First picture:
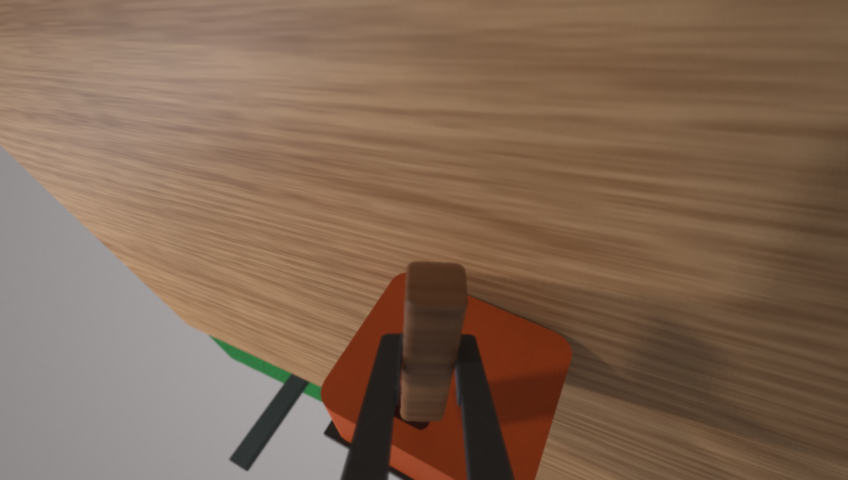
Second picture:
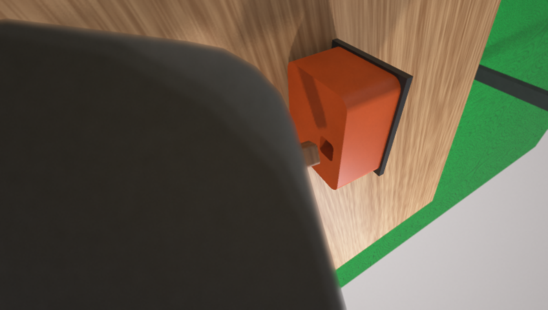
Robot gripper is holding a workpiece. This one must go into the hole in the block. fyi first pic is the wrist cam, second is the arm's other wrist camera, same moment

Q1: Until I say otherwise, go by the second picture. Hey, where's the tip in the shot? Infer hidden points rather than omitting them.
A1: (314, 151)
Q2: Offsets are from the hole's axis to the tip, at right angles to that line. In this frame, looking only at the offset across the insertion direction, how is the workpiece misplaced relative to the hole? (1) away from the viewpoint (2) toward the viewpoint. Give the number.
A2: 2
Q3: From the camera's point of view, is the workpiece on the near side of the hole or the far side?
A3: The near side.
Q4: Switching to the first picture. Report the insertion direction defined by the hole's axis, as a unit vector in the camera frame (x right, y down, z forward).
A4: [-0.01, 0.63, 0.78]
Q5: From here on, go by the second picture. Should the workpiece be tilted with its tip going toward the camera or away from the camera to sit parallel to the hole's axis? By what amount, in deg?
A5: away, 4°
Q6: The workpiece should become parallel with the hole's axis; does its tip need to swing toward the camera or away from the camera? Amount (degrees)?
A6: away, 4°
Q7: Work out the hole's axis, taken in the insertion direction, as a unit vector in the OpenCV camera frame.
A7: [0.88, -0.38, 0.29]
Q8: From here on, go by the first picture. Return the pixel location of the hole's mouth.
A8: (415, 402)
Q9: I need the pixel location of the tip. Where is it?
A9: (422, 400)
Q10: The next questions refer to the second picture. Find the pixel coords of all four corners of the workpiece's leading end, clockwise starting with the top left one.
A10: (308, 140), (317, 144), (320, 163), (312, 158)
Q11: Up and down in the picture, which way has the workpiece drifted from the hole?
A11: Up
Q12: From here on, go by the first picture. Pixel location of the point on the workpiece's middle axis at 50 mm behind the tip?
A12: (434, 302)
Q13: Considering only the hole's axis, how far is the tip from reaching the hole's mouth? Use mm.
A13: 9.8 mm
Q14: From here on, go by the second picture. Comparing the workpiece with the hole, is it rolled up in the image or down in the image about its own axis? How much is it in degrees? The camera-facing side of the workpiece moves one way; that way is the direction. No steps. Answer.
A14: up, 26°
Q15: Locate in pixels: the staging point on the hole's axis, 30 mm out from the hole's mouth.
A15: (285, 166)
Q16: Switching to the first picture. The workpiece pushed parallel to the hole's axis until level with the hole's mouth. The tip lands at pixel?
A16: (422, 410)
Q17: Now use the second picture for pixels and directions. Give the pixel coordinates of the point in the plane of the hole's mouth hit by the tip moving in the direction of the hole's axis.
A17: (327, 145)
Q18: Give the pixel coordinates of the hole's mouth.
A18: (326, 148)
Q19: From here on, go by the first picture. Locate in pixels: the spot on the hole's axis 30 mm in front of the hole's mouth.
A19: (414, 366)
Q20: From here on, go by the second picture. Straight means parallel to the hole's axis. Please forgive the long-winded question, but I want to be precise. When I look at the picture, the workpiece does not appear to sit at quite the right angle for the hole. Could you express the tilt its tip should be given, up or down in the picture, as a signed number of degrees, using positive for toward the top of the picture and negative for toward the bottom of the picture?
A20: +5°
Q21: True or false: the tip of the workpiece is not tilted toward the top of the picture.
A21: True
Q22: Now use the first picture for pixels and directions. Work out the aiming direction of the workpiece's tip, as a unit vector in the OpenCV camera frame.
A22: [-0.06, 0.70, 0.71]
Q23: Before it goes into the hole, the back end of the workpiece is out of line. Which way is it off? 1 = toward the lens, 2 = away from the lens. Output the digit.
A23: 2
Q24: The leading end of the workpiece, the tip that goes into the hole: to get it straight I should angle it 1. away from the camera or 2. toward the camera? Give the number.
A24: 1
